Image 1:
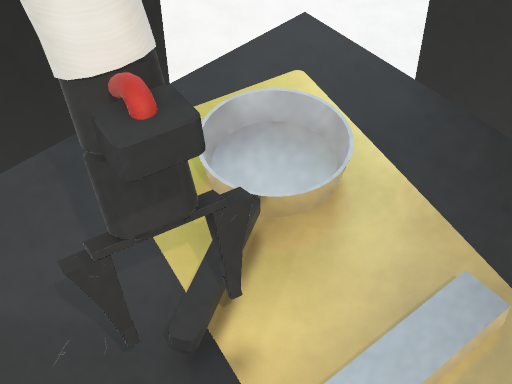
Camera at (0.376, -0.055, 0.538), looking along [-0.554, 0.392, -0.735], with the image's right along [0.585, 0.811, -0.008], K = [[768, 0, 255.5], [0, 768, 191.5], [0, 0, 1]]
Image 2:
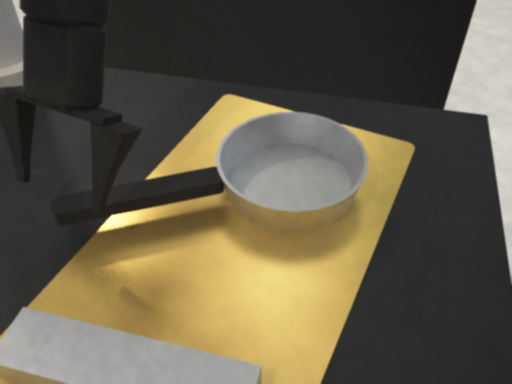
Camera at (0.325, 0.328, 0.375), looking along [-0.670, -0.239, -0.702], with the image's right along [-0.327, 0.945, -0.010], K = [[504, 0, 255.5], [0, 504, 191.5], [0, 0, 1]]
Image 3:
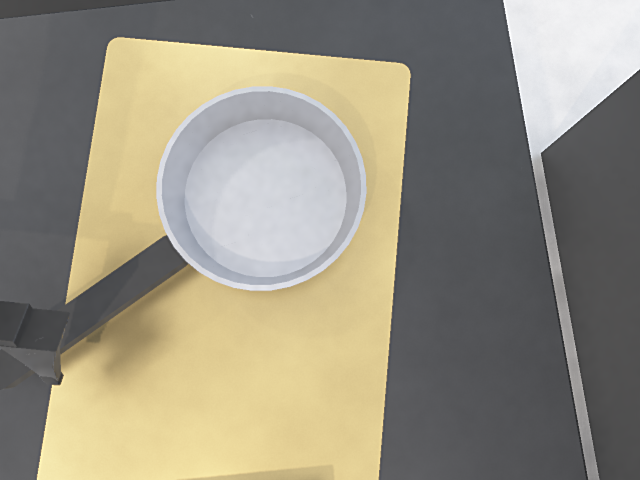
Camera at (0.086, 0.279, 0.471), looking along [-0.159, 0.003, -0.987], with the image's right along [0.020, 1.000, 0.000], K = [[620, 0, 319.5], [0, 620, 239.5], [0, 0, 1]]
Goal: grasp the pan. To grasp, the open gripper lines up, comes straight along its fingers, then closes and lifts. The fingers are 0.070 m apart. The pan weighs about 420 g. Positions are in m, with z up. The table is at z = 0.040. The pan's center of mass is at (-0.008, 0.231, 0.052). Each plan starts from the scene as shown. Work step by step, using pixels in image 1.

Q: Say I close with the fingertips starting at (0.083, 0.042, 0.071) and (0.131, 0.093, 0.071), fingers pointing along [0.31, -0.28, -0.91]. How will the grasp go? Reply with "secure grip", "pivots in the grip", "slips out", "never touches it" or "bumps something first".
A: Open fingertips: (131, 335) and (228, 344)
Their height above the table: 0.031 m
Way in: clear.
The fingers overlap it by 0.001 m from their tips.
They meet a corner or a slope.
That's too steep for friction to hold.
Answer: slips out

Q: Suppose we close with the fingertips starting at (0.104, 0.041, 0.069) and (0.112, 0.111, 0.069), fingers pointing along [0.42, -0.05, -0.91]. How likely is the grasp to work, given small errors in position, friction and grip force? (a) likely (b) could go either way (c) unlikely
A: Open fingertips: (145, 358) and (234, 316)
Their height above the table: 0.029 m
Way in: clear.
The fingers overlap it by 0.004 m from their tips.
They meet a corner or a slope.
That's too steep for friction to hold.
Answer: c
